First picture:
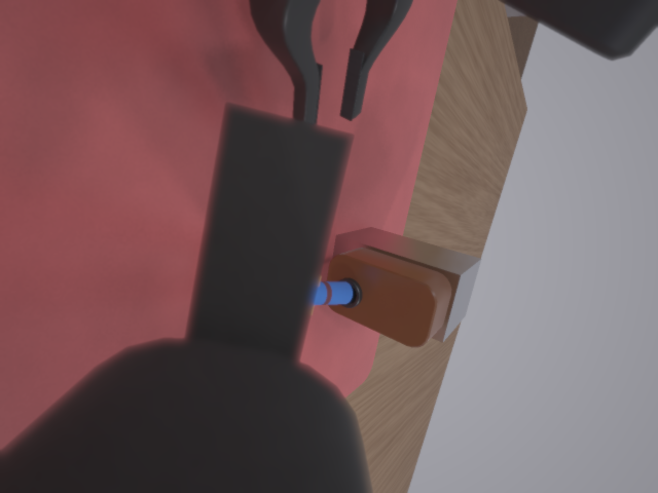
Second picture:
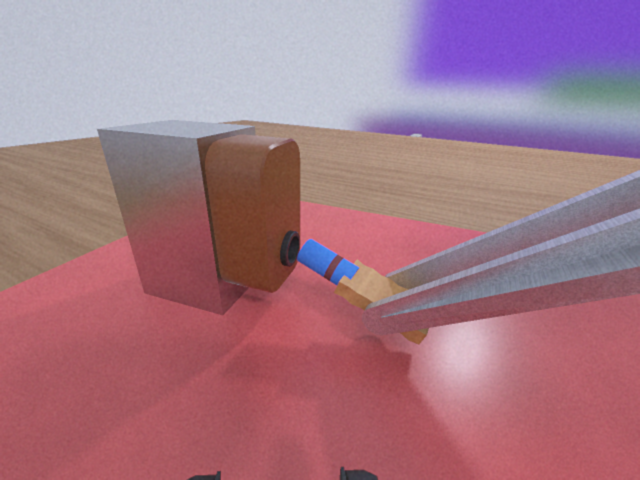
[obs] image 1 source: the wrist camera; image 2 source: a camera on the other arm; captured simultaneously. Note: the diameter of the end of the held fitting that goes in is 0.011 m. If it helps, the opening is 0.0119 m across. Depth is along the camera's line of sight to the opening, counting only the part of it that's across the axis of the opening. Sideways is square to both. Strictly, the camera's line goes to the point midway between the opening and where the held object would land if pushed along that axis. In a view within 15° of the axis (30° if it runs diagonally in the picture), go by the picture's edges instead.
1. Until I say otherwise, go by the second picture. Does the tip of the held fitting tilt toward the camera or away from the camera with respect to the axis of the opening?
toward

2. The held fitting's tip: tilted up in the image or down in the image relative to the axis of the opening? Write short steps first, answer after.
Tip at (304, 249)
30 mm back along its center line: (366, 288)
If it were straight, that would be at (375, 263)
The difference has a component of 25.9 px down in the image
At about 2.56 px/mm, that's 25.9 / 2.56 = 10.1 mm
Its rear end leans asin(10.1 / 30) = 20° that way, so its tip points up in the image
So: up

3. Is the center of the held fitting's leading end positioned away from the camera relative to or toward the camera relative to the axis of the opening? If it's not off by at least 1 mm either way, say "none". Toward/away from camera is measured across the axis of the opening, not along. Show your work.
The second picture: tip at (304, 249), opening at (293, 249)
The first picture: tip at (345, 292), opening at (346, 293)
Let g be the gap along the axis, d the offset away from the second picture's camera, and s the offset downward in the second picture
s ≈ -0.6 mm
In the second picture it looks 4.3 mm out along the axis: 0.94 g + 0.35 d = 4.3
In the first picture it looks 0.2 mm out along the axis: 0.6 g + 0.77 d + 0.23 s = 0.2
Solving: g = 6.2 mm, d = -4.4 mm
So: toward

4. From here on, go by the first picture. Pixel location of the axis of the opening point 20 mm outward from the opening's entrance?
(323, 304)

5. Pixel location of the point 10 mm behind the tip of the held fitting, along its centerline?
(330, 293)

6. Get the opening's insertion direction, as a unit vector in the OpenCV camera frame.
[0.58, -0.15, 0.80]

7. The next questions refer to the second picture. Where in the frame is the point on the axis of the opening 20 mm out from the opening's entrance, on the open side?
(337, 257)

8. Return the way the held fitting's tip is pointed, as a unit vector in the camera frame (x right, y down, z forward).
[-0.84, -0.50, 0.23]

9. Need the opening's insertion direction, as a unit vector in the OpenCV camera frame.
[-0.95, -0.17, 0.28]

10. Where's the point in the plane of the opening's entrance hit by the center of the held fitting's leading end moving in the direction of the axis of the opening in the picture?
(290, 247)

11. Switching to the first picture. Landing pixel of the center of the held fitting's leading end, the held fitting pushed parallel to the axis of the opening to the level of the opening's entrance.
(352, 289)

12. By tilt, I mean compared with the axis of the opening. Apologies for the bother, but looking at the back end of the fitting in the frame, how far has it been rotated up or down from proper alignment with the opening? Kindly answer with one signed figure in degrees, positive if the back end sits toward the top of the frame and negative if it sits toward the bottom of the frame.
+18°

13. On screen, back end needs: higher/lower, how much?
Lower, 18°
